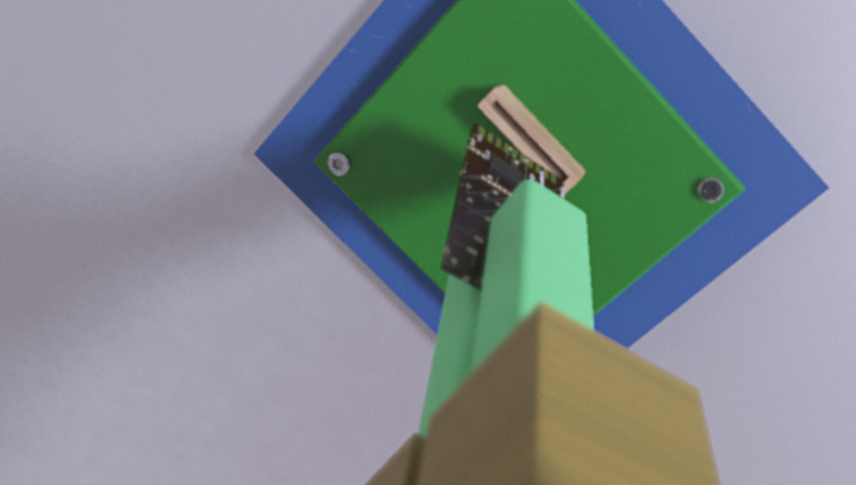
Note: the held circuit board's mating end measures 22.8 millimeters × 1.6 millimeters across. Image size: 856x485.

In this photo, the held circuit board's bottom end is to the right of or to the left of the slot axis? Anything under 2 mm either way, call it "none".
none
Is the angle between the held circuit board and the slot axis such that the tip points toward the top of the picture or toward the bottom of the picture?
up
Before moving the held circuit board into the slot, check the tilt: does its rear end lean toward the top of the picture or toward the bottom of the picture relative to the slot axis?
down
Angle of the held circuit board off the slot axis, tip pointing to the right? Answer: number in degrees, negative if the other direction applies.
-9.1
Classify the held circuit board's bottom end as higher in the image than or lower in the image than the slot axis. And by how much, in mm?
lower, 2 mm
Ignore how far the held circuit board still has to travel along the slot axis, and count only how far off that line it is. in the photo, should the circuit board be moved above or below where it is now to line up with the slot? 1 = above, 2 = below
1
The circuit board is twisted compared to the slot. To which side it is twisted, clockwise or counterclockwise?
Counterclockwise
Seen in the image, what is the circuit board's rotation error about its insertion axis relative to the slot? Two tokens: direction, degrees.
anticlockwise 7.4
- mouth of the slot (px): (530, 141)
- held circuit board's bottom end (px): (518, 154)
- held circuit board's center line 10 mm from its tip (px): (516, 178)
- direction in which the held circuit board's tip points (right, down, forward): [-0.02, -0.58, 0.81]
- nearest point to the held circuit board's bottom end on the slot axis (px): (523, 147)
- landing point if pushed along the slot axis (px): (525, 148)
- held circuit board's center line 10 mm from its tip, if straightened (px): (507, 163)
